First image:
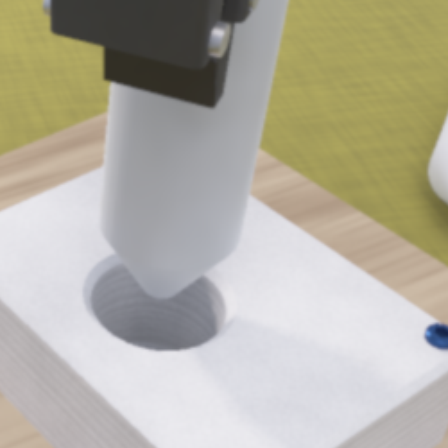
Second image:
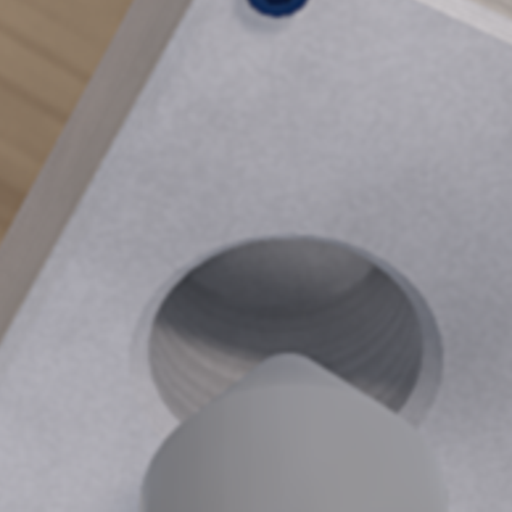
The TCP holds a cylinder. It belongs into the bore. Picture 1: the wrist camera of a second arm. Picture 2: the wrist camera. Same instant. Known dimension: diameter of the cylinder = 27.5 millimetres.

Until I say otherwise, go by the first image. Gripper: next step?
It's lined up and straight, so guide it straight in.
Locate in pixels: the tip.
(160, 286)
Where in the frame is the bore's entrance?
(159, 296)
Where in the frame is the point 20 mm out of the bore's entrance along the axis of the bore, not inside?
(170, 220)
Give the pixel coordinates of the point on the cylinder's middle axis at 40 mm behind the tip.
(184, 122)
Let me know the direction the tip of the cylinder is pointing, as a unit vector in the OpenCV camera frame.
[0.01, 0.78, 0.62]
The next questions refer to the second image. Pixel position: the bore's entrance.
(286, 365)
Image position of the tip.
(287, 382)
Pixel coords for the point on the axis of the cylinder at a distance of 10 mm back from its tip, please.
(290, 455)
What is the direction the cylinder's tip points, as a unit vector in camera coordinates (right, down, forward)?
[0.00, -0.39, 0.92]
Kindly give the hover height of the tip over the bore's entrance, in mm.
2.7 mm
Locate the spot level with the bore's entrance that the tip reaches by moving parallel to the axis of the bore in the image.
(286, 364)
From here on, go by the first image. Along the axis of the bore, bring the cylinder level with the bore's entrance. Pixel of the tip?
(158, 296)
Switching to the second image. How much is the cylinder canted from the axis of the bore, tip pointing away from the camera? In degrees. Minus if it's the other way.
0
